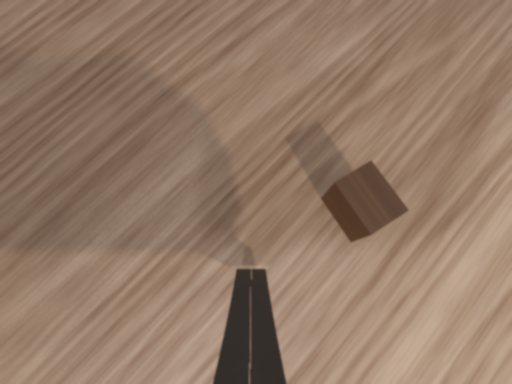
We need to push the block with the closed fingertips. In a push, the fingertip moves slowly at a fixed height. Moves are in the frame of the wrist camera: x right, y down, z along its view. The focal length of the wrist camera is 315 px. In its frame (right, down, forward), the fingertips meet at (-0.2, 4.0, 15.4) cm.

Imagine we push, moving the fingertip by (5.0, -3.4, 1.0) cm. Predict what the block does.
It slides, and turns clockwise by about 20° (seen from above).

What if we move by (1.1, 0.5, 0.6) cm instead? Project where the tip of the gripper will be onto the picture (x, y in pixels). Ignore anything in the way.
(273, 278)
